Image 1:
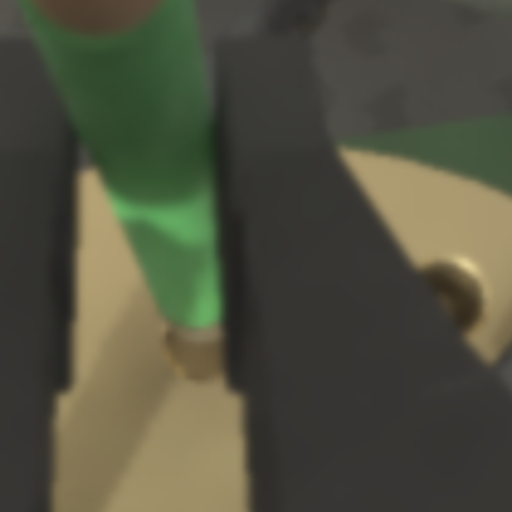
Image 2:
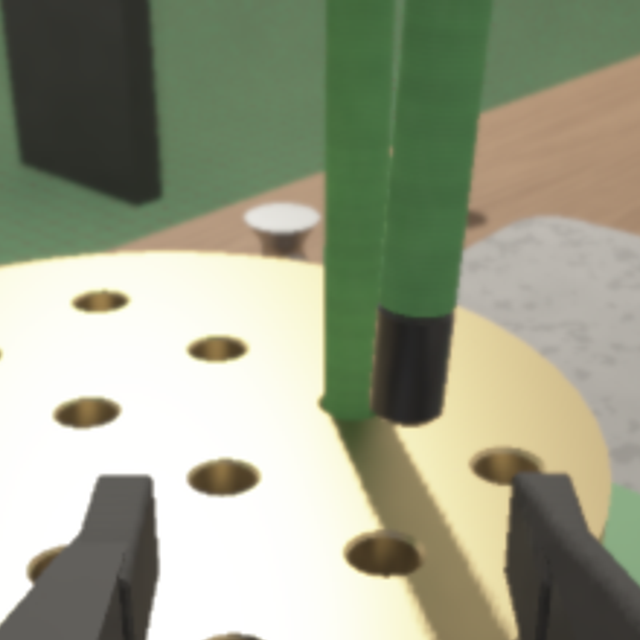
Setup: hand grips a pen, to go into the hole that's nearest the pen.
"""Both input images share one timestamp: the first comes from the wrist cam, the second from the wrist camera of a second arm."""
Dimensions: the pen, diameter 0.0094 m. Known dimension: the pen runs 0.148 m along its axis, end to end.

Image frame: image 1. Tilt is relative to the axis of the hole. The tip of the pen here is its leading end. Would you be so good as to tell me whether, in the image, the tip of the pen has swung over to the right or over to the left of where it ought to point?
It has swung 4° over to the right.

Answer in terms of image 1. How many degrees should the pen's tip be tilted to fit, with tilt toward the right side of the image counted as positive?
-4°

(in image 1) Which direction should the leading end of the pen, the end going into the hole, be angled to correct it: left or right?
left

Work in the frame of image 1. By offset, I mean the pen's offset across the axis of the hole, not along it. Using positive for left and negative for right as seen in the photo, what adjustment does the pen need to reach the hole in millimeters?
-1.5 mm

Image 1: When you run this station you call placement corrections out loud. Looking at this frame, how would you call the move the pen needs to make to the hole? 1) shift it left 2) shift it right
2

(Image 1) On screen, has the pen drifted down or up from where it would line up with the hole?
Up

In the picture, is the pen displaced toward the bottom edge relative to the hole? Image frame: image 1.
No

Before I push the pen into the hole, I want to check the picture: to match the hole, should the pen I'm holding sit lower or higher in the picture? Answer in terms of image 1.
lower
